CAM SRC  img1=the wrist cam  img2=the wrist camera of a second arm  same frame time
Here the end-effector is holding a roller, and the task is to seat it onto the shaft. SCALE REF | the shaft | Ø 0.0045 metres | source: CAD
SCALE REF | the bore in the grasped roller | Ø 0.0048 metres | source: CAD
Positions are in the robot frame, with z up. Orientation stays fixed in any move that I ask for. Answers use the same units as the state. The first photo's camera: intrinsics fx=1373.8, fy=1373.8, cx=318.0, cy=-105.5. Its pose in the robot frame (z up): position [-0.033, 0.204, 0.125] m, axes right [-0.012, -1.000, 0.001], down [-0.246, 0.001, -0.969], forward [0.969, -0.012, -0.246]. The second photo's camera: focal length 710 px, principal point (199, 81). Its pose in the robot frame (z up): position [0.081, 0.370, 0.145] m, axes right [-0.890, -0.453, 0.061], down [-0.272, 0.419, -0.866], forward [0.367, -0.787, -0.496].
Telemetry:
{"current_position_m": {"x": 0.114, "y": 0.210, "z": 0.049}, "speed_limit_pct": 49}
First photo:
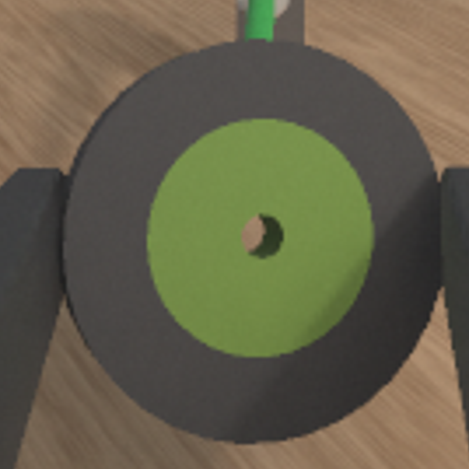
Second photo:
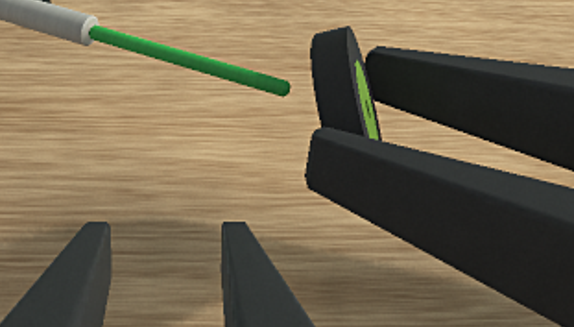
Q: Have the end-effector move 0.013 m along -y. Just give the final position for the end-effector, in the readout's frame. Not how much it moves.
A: {"x": 0.114, "y": 0.197, "z": 0.049}
